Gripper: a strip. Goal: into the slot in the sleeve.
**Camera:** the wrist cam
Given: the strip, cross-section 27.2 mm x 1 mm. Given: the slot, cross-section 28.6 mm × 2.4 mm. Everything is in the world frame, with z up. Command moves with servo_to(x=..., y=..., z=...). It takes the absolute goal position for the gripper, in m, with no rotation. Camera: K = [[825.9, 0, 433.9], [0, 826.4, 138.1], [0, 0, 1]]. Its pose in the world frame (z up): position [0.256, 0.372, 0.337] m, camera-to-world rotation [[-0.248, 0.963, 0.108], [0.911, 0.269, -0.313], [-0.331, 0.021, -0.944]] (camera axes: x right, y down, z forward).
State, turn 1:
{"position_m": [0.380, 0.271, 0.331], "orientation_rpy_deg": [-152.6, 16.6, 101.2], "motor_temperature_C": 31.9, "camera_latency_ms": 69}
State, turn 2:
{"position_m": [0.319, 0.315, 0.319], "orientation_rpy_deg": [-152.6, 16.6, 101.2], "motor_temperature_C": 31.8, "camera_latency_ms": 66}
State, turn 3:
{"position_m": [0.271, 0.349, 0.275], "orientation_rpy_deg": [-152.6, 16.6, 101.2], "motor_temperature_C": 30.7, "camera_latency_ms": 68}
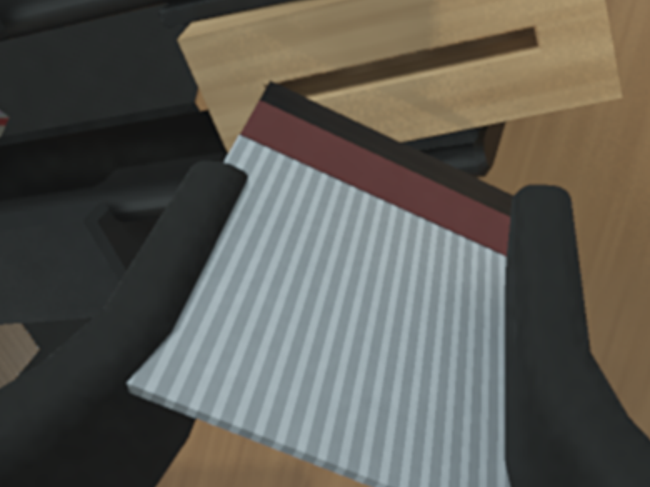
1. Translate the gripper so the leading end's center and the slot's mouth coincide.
servo_to(x=0.264, y=0.345, z=0.269)
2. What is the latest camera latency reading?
68 ms
